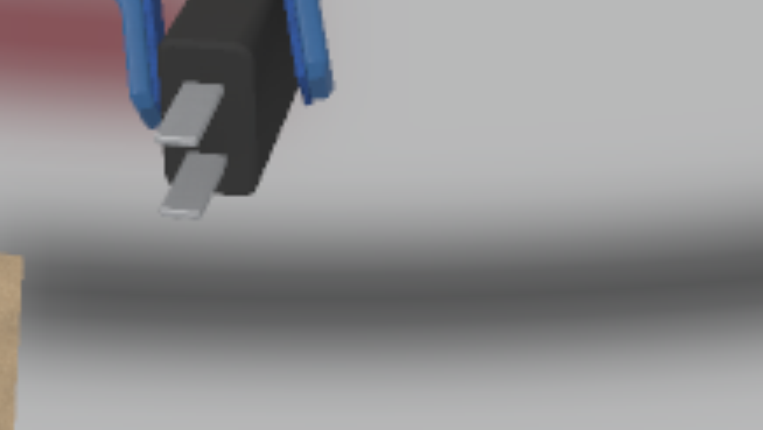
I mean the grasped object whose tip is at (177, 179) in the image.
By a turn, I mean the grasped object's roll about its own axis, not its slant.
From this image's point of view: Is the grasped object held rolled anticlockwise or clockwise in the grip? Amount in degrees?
9° clockwise
